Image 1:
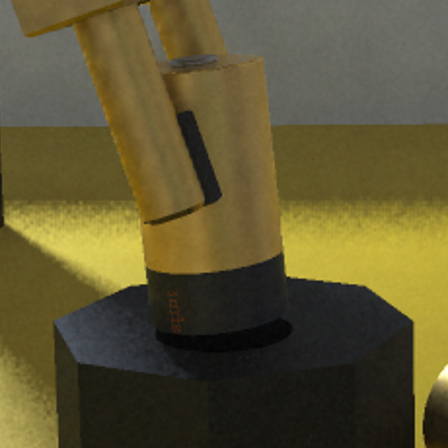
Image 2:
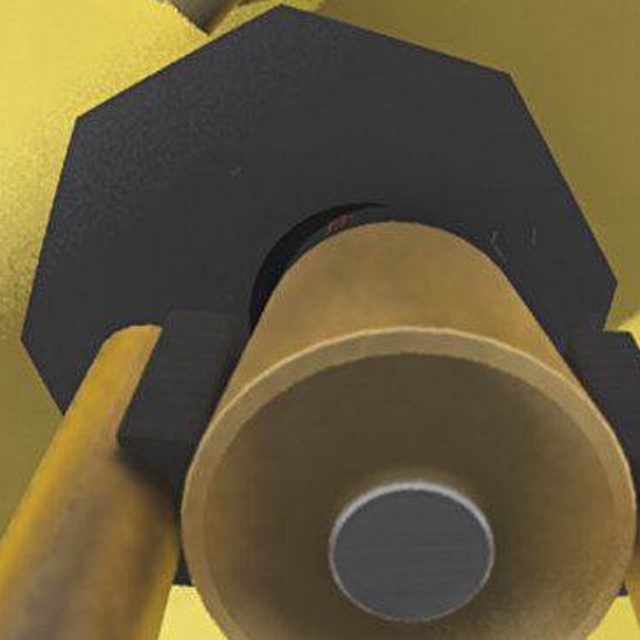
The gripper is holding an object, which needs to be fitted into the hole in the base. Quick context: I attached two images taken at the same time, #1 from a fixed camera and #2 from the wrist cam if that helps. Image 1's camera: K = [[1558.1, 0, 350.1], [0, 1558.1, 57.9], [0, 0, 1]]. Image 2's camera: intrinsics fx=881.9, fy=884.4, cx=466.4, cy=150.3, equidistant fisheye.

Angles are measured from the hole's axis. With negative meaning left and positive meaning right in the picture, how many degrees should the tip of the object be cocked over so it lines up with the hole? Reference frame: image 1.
-5°

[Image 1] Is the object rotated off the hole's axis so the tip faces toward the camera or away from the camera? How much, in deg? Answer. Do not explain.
Toward, 1 deg

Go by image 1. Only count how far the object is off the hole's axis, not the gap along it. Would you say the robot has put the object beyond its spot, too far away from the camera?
No
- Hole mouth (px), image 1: [224, 330]
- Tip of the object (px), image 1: [220, 315]
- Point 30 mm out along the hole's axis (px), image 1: [221, 209]
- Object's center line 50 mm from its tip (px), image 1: [198, 109]
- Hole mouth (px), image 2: [365, 320]
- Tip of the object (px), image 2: [392, 324]
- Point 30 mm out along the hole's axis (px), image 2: [363, 368]
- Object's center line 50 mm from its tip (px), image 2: [405, 483]
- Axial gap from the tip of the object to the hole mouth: 4.9 mm
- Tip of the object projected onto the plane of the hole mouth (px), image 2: [391, 318]
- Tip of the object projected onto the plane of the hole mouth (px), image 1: [221, 335]

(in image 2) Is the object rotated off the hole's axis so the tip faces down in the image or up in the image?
Up
